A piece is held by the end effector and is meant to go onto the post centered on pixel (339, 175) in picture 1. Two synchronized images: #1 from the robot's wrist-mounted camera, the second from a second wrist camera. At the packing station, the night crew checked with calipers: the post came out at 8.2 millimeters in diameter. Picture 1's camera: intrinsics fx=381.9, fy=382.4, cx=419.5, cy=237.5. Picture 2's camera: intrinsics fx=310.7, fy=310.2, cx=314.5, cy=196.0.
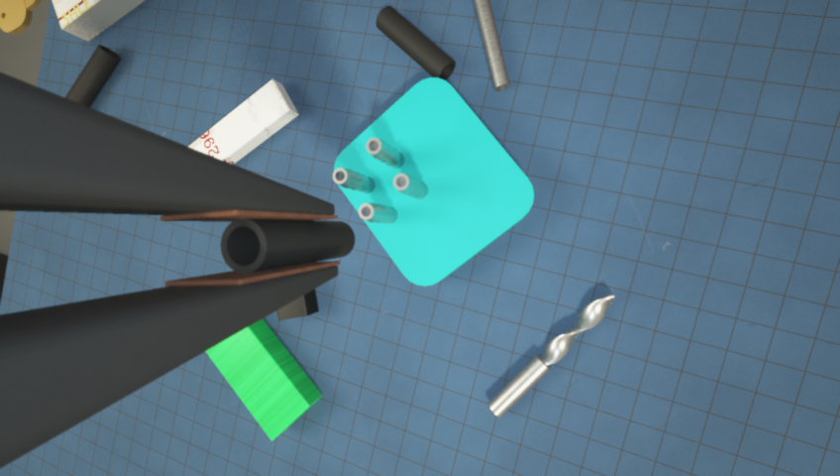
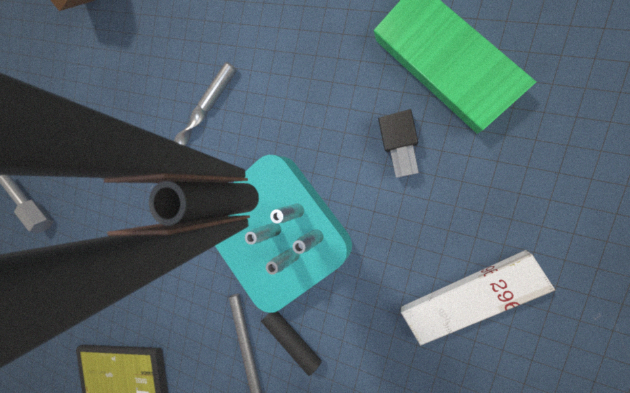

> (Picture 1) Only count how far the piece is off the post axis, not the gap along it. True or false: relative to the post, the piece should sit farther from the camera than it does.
True

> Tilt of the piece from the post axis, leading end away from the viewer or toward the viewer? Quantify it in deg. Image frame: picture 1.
toward, 1°

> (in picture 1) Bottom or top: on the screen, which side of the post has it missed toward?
bottom

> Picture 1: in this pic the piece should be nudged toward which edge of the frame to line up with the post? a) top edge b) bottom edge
a
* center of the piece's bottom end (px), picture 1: (338, 239)
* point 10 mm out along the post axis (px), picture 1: (327, 171)
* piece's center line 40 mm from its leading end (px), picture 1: (253, 245)
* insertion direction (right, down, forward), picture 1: [0.25, 0.00, 0.97]
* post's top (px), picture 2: (298, 247)
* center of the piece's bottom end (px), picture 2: (245, 197)
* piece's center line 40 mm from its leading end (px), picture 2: (175, 202)
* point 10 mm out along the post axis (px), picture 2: (291, 251)
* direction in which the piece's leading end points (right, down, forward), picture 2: [0.27, -0.03, 0.96]
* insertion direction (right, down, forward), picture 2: [0.30, -0.06, 0.95]
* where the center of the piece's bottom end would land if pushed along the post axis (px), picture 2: (273, 194)
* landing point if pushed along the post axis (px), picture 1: (369, 238)
